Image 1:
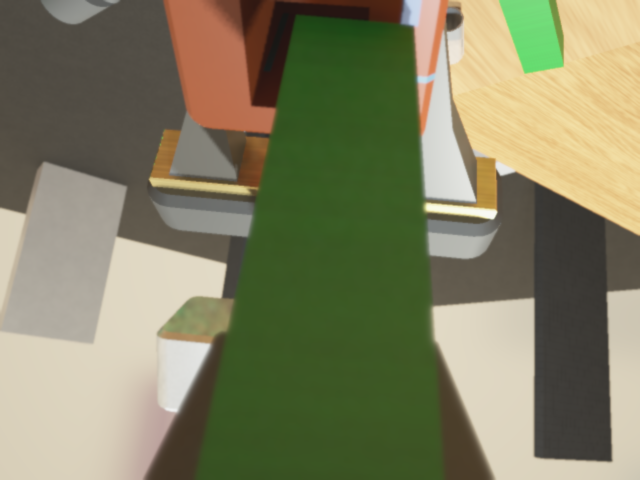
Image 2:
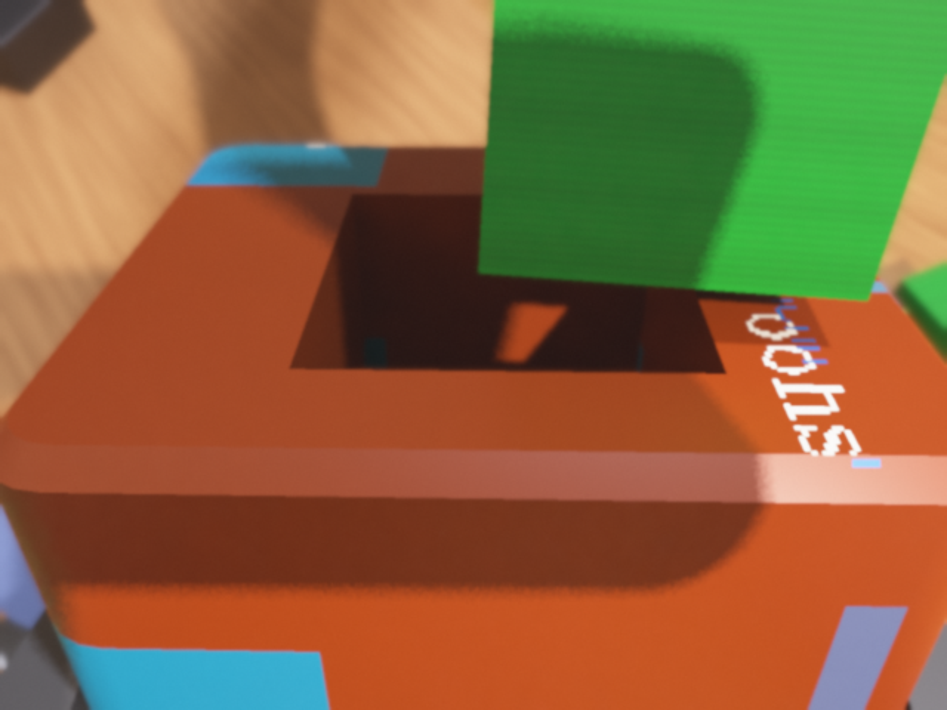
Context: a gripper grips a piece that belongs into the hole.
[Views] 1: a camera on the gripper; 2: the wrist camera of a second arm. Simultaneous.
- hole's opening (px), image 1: [305, 61]
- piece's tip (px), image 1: [350, 72]
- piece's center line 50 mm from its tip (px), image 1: [337, 238]
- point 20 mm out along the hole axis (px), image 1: [291, 113]
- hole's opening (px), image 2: [505, 267]
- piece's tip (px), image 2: [650, 209]
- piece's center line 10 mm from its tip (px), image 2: [674, 75]
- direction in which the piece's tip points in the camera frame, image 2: [-0.05, 0.84, 0.54]
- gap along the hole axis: 5 mm
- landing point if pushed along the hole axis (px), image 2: [644, 263]
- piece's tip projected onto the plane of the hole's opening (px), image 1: [352, 61]
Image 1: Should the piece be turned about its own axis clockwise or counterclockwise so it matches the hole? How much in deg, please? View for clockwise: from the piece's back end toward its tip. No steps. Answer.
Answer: counterclockwise, 2.3 degrees
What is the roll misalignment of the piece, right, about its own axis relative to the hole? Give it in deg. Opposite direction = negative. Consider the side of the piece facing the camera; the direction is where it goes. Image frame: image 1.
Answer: 2.3
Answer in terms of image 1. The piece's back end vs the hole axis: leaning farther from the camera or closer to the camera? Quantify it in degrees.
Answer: closer, 1.6 degrees
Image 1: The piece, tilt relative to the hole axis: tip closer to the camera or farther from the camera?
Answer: farther
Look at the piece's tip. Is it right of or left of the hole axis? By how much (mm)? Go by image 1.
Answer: right, 11 mm
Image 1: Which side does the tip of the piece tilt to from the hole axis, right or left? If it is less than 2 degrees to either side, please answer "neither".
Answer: left
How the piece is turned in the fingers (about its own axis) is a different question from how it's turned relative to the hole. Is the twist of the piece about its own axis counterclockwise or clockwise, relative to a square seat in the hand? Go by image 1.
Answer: clockwise
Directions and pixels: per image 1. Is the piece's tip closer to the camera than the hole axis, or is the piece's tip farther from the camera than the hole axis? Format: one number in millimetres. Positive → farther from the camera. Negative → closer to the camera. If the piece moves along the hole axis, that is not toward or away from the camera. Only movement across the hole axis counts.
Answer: -3
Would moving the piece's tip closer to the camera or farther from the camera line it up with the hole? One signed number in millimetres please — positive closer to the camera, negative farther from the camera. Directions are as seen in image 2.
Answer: 2
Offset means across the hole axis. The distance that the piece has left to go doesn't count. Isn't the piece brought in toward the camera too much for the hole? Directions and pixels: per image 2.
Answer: No
